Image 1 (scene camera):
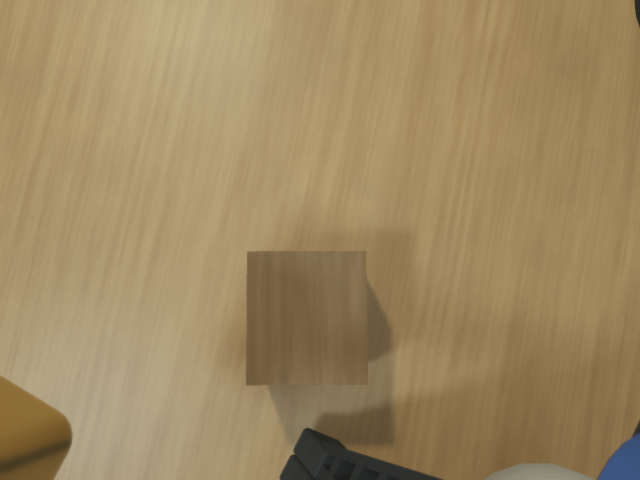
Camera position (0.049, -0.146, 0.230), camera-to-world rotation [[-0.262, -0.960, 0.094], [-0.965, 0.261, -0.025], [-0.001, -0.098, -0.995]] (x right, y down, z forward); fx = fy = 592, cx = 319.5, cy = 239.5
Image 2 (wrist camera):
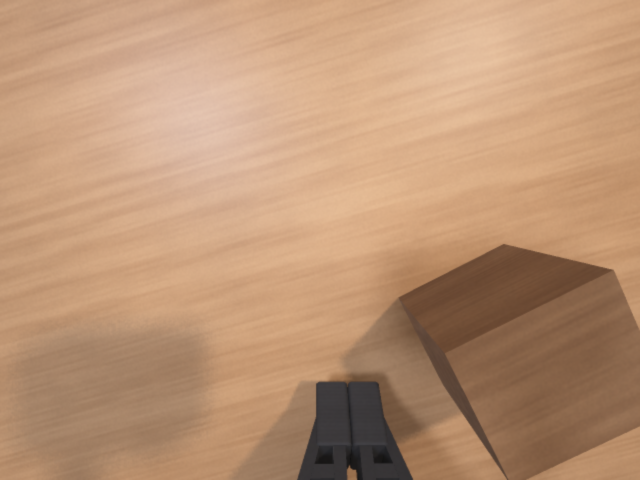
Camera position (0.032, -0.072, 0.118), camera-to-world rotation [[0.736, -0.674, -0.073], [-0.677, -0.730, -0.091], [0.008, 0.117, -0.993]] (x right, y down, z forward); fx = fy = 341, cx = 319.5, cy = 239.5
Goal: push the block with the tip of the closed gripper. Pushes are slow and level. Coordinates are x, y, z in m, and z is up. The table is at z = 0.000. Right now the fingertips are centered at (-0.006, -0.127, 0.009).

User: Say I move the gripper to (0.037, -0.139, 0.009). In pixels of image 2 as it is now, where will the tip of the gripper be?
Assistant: (466, 338)

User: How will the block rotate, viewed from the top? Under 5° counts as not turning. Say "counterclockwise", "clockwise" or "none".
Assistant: none
